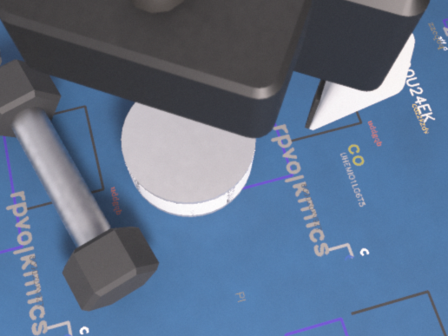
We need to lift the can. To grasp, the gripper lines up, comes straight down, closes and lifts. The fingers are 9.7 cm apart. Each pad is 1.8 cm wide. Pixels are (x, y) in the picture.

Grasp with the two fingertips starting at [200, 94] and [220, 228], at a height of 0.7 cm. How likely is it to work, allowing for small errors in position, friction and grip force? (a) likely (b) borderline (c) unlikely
b
